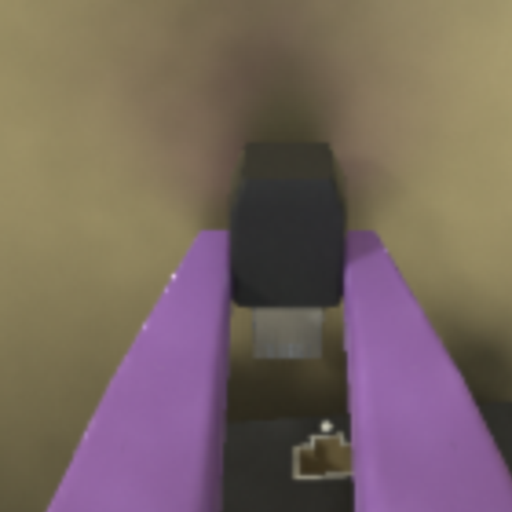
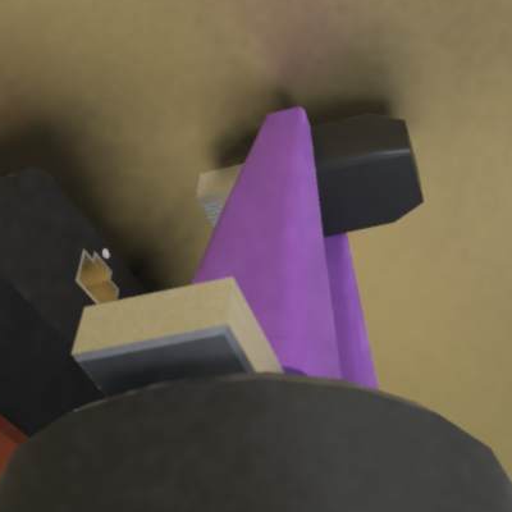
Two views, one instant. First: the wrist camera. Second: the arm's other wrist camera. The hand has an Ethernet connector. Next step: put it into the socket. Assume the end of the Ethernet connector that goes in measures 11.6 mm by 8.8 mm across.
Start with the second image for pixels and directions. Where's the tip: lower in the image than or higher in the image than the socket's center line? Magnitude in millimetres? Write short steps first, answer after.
Tip at (208, 207), socket at (98, 285)
Gap along the axis ≈ 26.5 mm
Pushed straight in, it lands at (87, 246)
Its miss has a component of 40.0 px toward the top of the picture
Scale that way ≈ 5.09 px/mm
Offset = 40.0 / 5.09 = 7.9 mm
So: higher, 7.9 mm
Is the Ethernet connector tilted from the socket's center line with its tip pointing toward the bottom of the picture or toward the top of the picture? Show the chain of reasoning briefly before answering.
Tip at (208, 207)
30 mm back along its center line: (362, 172)
If it were straight, that would be at (358, 159)
The difference has a component of 14.2 px toward the bottom of the picture
At about 5.51 px/mm, that's 14.2 / 5.51 = 2.6 mm
Its rear end leans asin(2.6 / 30) = 5° that way, so its tip points toward the top of the picture
So: up
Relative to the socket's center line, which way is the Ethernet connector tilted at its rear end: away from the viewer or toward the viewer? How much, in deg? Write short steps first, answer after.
Tip at (208, 207)
30 mm back along its center line: (362, 172)
If it were straight, that would be at (358, 159)
The difference has a component of 0.4 px away from the viewer
At about 0.75 px/mm, that's 0.4 / 0.75 = 0.5 mm
Its rear end leans asin(0.5 / 30) = 1° that way, so its tip points toward the viewer
So: away, 1°
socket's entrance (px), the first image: (328, 460)
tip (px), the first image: (287, 345)
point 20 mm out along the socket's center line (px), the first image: (323, 391)
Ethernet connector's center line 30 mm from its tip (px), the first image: (287, 211)
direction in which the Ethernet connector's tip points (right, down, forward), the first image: [0.00, 0.75, 0.66]
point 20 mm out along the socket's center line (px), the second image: (189, 257)
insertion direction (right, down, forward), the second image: [-0.93, 0.30, 0.21]
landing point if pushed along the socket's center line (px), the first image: (298, 440)
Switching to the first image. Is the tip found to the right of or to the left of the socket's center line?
left
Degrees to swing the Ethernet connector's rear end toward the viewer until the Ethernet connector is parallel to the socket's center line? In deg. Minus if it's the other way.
-3
